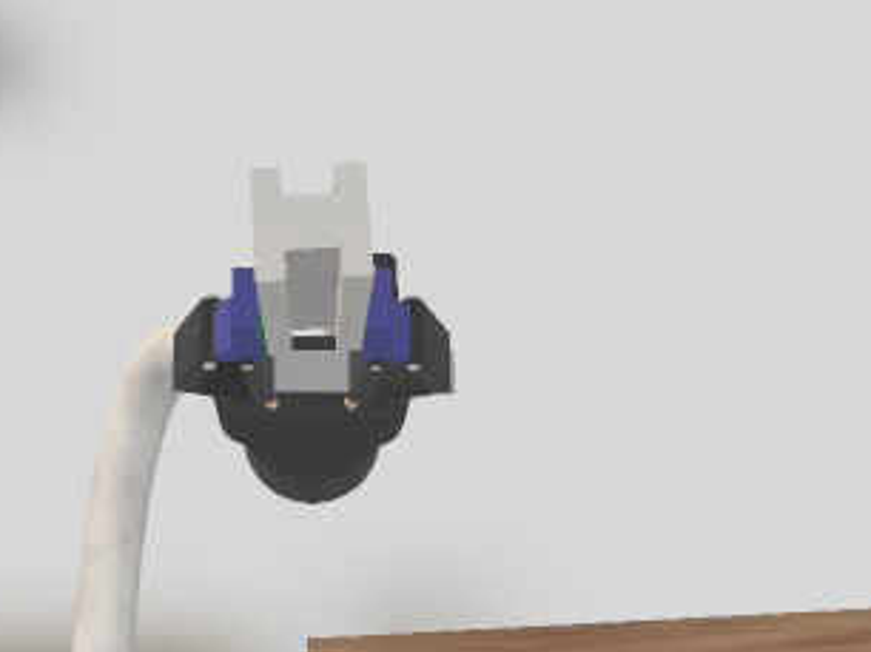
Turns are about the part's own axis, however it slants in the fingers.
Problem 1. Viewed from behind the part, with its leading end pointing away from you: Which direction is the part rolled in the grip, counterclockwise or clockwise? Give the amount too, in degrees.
4 degrees clockwise
